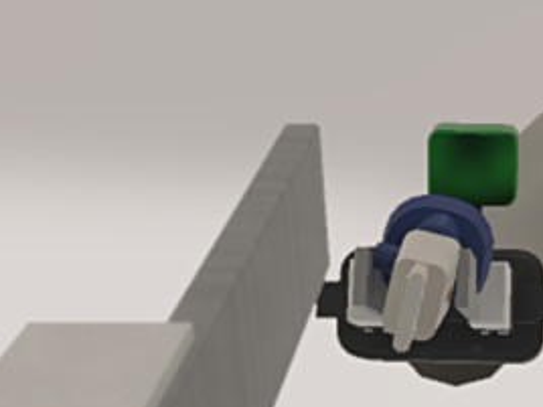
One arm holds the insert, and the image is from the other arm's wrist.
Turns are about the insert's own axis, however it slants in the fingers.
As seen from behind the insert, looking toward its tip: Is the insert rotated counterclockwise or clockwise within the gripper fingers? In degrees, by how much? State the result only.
13 deg counterclockwise
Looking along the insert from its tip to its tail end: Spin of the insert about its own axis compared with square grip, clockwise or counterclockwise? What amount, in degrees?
13 deg clockwise
